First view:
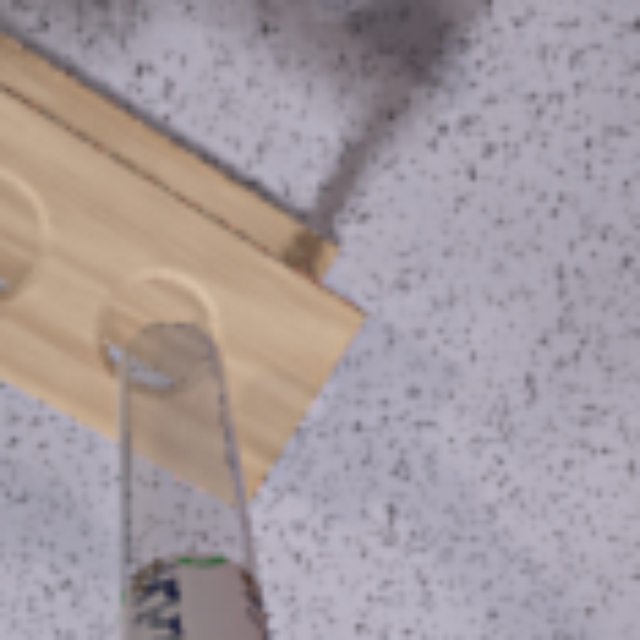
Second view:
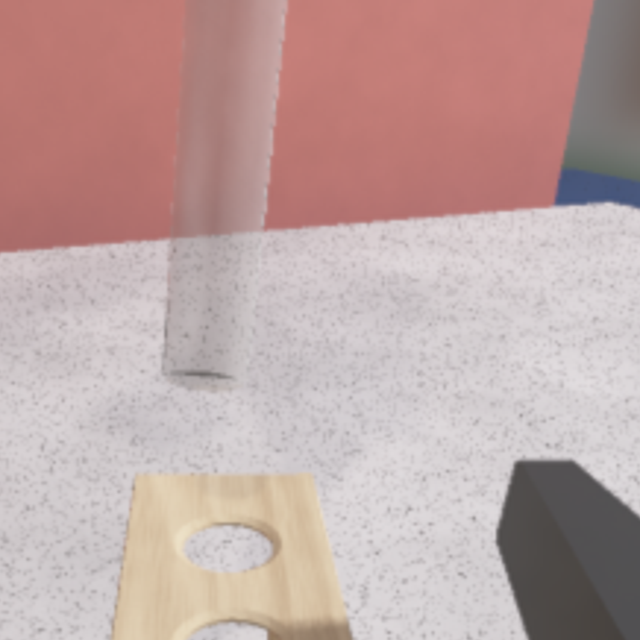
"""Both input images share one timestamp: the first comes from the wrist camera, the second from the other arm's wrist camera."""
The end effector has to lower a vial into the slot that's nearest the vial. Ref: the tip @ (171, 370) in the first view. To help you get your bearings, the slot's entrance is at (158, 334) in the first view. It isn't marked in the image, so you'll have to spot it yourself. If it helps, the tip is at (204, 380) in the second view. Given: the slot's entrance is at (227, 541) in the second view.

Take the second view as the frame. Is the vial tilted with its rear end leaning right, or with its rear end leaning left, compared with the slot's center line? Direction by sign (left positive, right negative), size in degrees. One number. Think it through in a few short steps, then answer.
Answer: Tip at (204, 380)
30 mm back along its center line: (221, 172)
If it were straight, that would be at (203, 173)
The difference has a component of 18.2 px right
At about 7.26 px/mm, that's 18.2 / 7.26 = 2.5 mm
Its rear end leans asin(2.5 / 30) = 5° that way, so its tip points left
=> -5
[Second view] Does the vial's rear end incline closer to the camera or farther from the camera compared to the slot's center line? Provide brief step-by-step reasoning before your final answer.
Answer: If it were straight, the vial would be seen about 68° from end-on
It's seen about 75° from end-on
Its rear end leans 75 - 68 = 7° farther from the camera, so its tip points closer to the camera
=> Farther
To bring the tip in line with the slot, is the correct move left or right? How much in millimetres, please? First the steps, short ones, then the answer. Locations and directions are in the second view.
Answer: Tip at (204, 380), slot at (227, 541)
Gap along the axis ≈ 28.8 mm
Pushed straight in, it lands at (205, 538)
Its miss has a component of 22.7 px left
Scale that way ≈ 5.88 px/mm
Offset = 22.7 / 5.88 = 3.9 mm
=> Right, 3.9 mm
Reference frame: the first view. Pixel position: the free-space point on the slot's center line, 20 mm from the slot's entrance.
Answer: (152, 373)
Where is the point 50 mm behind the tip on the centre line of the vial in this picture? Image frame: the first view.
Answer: (190, 595)
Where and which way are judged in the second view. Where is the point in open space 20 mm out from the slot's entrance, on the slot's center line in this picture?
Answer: (229, 435)
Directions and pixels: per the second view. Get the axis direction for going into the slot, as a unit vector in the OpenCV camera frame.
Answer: [-0.01, 0.87, 0.49]
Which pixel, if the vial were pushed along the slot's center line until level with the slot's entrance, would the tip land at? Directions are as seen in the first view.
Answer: (177, 314)
